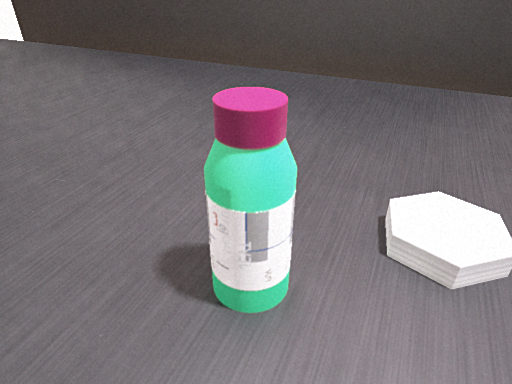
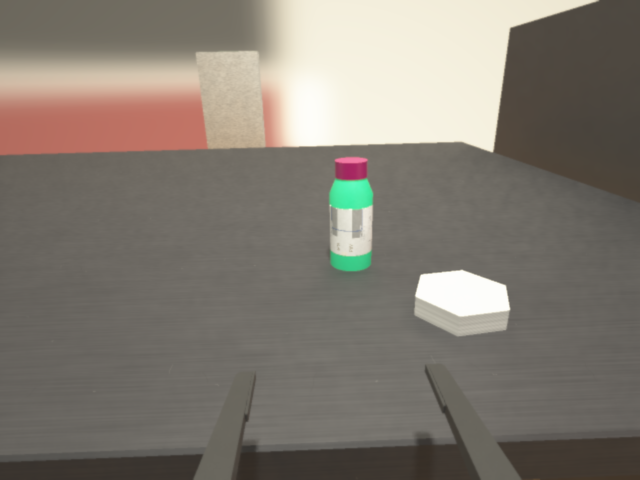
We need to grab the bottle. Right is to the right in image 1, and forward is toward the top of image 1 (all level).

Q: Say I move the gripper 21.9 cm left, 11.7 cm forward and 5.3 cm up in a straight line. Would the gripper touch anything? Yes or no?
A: No
